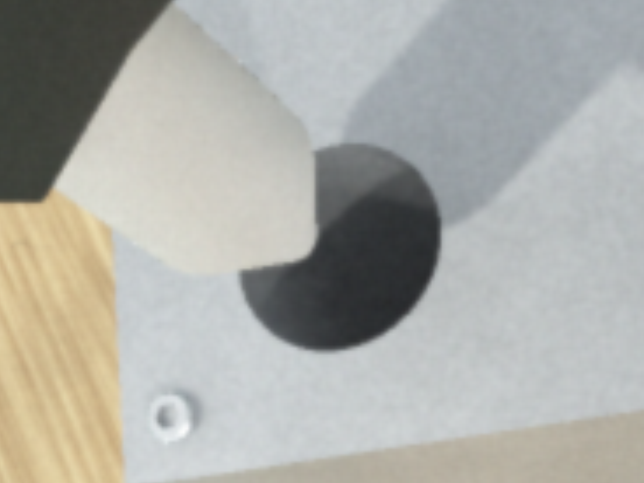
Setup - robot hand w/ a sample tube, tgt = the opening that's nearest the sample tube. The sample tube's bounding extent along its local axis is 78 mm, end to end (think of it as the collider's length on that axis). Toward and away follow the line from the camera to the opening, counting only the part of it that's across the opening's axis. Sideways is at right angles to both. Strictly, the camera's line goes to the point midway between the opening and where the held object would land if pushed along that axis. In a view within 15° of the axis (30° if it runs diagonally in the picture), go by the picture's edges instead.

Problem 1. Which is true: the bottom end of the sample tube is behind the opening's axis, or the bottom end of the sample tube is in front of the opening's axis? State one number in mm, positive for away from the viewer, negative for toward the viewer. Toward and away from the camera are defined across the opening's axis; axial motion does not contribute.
0.6
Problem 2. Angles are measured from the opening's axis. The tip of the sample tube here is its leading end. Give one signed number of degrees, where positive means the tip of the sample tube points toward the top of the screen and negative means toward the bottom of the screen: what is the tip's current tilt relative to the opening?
-5
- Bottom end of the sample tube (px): (293, 240)
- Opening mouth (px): (335, 246)
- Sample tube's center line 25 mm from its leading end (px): (154, 130)
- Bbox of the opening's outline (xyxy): [238, 144, 441, 351]
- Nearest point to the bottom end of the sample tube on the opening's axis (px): (306, 230)
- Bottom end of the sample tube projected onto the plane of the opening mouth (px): (323, 255)
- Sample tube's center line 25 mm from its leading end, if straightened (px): (135, 153)
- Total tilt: 5°
